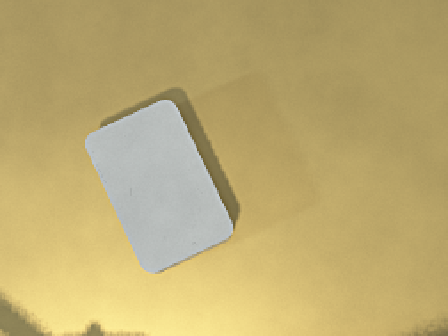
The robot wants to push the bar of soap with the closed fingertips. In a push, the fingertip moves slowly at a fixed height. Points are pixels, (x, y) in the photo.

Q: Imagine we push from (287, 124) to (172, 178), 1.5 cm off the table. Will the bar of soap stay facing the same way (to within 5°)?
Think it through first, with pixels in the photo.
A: In the photo, it goes mostly left.
The center of mass is at (160, 188).
The push's line passes through the center of mass.
Pushing left, through the center of mass, slides it with almost no turn.
Answer: Yes
